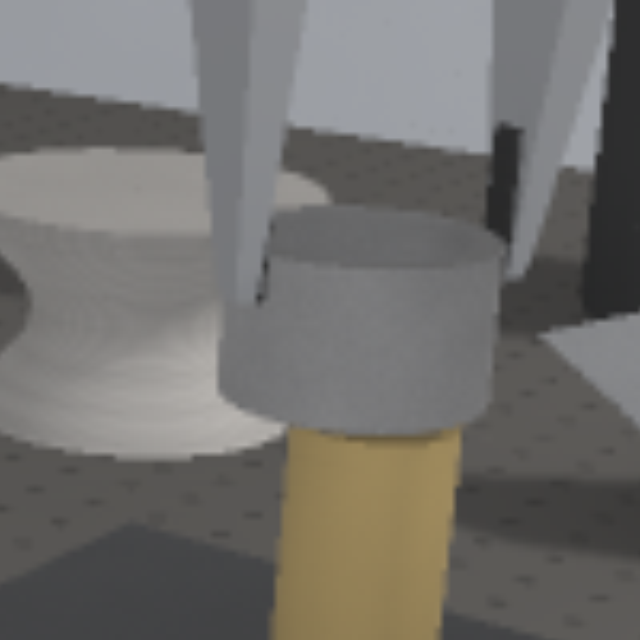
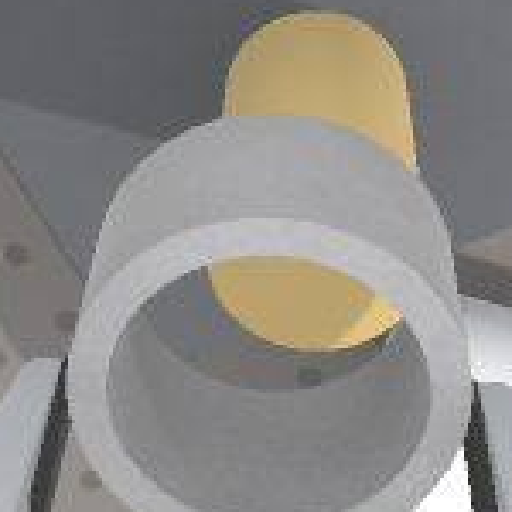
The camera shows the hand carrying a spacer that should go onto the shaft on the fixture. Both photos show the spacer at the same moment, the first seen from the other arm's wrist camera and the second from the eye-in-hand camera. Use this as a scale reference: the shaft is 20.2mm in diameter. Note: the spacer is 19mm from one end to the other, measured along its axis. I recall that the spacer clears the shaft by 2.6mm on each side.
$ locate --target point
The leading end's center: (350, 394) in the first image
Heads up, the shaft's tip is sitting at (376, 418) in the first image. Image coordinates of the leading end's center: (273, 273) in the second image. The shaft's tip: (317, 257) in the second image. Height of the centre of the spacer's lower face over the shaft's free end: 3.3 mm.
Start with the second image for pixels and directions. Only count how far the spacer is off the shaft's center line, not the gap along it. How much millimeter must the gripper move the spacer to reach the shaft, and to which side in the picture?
3.9 mm to the right

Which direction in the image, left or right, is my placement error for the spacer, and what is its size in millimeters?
Left, 3.9 mm
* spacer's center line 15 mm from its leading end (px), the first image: (361, 272)
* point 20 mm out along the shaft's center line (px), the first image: (392, 256)
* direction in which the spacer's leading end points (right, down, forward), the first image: [-0.01, 0.94, 0.34]
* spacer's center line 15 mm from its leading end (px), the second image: (269, 366)
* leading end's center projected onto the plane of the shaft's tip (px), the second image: (274, 254)
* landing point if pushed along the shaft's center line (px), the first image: (348, 421)

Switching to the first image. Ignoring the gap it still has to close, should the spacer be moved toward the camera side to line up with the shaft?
No

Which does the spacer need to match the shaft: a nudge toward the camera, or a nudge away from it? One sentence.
It needs a nudge away from the camera.
